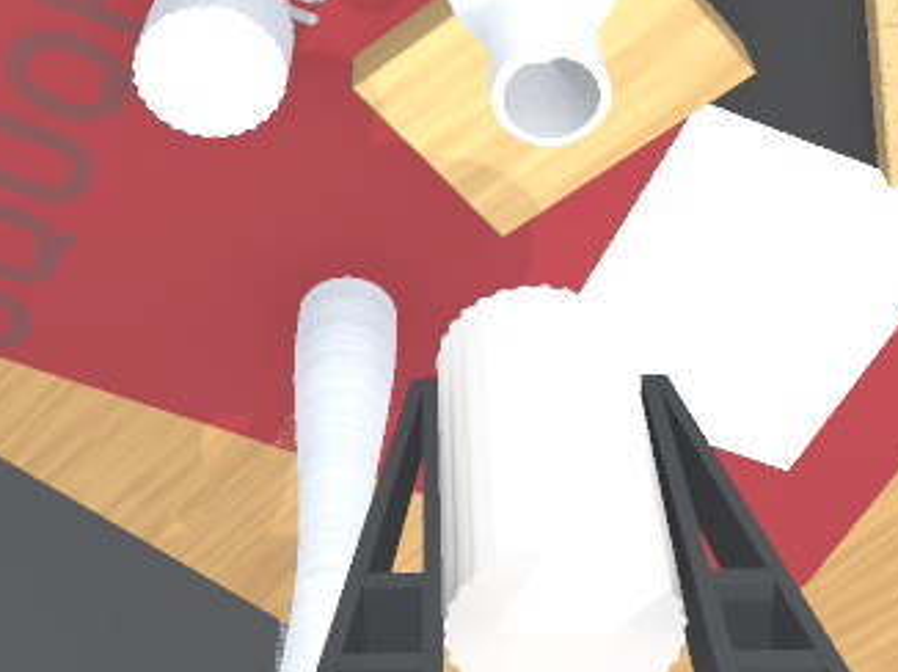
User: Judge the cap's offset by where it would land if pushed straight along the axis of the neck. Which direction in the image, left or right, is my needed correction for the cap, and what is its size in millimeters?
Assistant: Right, 5.9 mm
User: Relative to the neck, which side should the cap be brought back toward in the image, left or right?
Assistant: Right
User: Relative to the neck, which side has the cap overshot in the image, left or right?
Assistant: Left
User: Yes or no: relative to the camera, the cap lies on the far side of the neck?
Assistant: Yes
